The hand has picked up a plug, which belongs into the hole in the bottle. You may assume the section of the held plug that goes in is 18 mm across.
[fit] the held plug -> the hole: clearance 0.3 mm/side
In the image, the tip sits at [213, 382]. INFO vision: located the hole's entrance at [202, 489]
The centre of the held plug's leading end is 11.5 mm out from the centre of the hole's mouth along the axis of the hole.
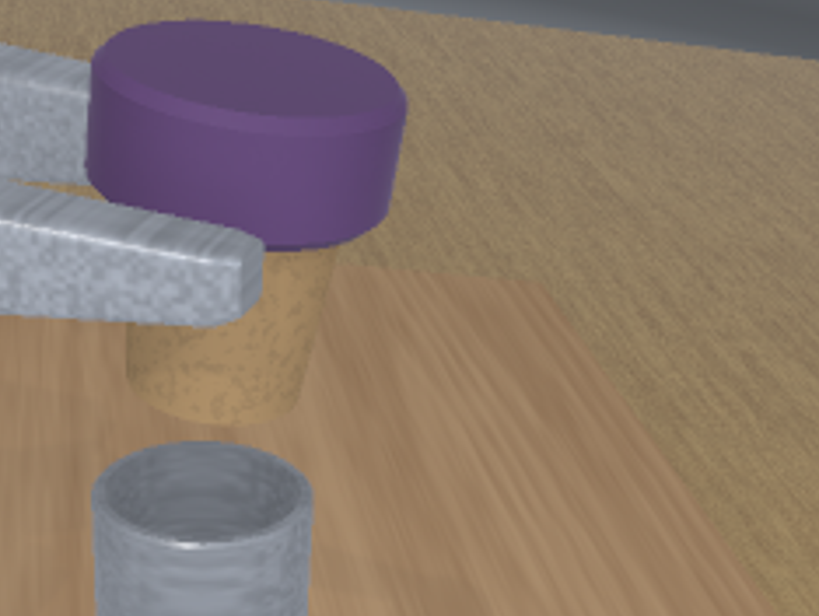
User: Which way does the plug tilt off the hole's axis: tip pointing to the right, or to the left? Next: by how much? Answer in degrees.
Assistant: 5.9° left
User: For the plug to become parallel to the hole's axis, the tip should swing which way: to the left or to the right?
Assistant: Right
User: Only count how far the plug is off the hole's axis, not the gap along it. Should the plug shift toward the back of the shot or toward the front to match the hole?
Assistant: Toward the back
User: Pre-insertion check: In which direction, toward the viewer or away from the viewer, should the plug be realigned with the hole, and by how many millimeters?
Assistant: Away from the viewer, 2 mm
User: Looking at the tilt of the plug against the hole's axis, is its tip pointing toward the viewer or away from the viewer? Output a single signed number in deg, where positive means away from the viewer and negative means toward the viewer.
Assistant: 2.4
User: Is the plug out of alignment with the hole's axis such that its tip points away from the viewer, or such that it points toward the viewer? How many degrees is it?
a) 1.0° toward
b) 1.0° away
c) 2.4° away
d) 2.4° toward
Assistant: c
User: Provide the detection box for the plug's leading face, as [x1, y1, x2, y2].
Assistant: [126, 343, 298, 425]
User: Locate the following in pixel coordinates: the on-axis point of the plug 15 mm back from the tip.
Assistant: [233, 219]
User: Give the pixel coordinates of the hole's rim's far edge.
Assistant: [203, 444]
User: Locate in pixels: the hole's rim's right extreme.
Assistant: [300, 490]
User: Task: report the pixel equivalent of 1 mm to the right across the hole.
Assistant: 10.6
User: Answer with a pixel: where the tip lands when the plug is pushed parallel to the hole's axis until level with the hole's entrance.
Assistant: [211, 497]
